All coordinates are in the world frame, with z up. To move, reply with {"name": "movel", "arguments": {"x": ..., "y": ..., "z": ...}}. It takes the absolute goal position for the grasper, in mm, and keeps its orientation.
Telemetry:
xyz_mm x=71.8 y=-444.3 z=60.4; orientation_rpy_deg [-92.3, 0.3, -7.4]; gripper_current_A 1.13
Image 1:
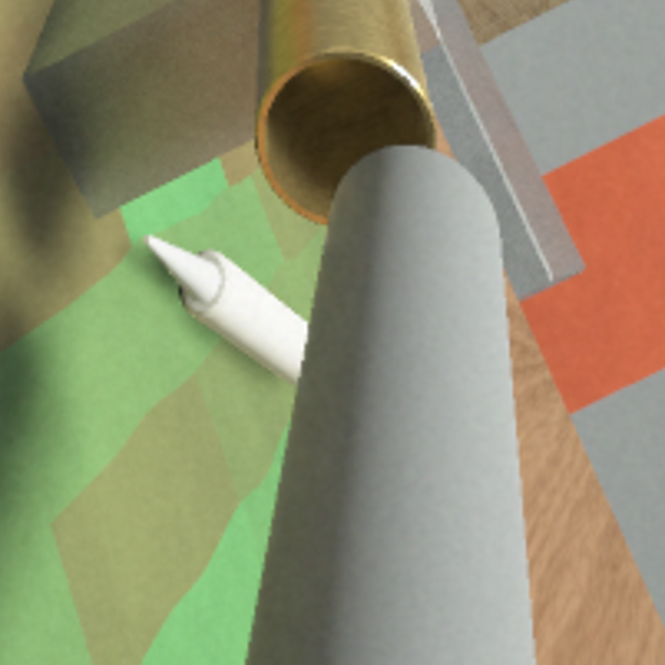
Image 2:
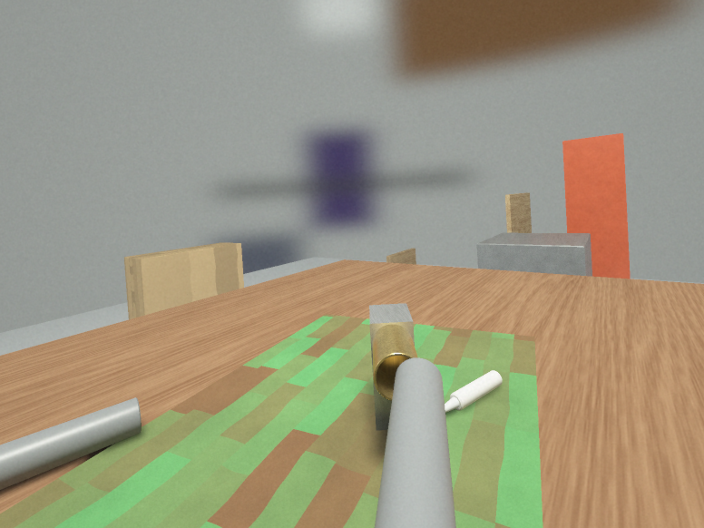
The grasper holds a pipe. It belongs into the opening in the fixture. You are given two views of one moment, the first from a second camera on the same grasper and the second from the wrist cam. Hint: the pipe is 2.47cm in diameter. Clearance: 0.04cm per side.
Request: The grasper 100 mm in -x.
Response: {"name": "movel", "arguments": {"x": -28.2, "y": -444.3, "z": 60.4}}
